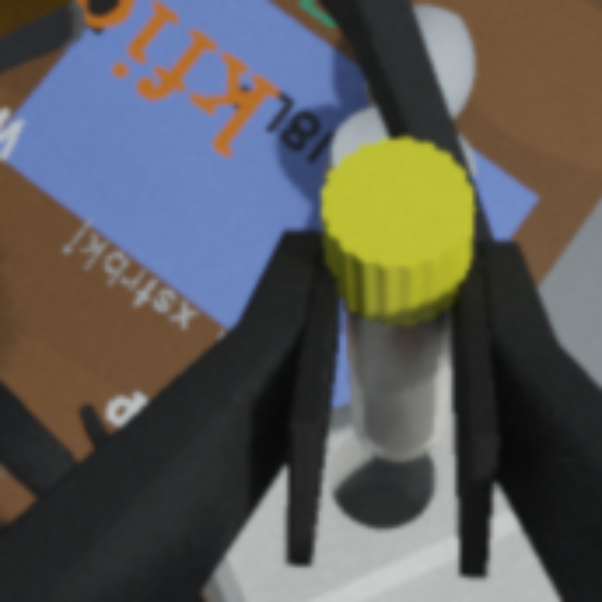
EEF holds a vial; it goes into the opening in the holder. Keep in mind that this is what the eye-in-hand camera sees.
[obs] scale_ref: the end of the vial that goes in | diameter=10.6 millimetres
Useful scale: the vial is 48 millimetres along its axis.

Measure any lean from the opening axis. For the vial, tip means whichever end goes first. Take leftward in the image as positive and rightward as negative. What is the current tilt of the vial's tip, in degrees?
-2°
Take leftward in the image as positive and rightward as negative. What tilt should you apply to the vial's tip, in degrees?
2°
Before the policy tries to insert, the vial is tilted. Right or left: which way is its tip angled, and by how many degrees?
Right, 2 degrees
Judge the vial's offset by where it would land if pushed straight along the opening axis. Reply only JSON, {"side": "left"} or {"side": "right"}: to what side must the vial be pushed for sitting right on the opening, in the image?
{"side": "left"}
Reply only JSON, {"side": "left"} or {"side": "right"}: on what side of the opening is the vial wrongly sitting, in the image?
{"side": "right"}
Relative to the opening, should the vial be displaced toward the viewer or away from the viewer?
Toward the viewer
